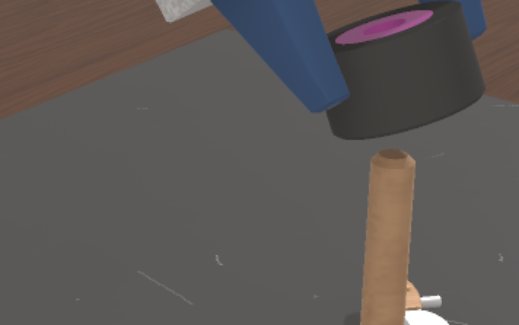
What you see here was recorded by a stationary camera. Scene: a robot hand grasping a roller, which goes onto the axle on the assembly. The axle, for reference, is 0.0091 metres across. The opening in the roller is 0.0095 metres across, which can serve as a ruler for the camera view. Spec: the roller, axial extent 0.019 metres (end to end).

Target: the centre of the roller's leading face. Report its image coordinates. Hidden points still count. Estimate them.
(409, 113)
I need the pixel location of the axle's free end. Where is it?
(393, 154)
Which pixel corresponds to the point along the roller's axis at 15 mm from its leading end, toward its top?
(389, 43)
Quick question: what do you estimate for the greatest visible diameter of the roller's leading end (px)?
159 px
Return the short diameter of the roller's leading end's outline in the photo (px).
34 px
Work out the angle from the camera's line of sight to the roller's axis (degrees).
78°
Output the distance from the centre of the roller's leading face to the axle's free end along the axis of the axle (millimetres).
8 mm
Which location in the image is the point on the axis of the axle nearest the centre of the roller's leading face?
(396, 116)
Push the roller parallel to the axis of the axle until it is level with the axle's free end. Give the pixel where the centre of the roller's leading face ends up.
(407, 150)
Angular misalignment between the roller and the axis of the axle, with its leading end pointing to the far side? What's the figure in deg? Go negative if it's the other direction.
-7
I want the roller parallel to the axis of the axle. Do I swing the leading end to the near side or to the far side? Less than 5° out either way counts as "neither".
far side
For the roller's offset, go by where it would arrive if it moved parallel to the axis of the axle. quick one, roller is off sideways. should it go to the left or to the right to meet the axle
to the left
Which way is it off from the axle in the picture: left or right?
Right
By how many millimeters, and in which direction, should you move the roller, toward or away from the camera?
3 mm toward the camera
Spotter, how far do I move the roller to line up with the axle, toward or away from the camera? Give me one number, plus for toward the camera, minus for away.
+3 mm
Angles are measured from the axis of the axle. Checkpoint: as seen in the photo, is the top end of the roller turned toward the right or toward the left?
left
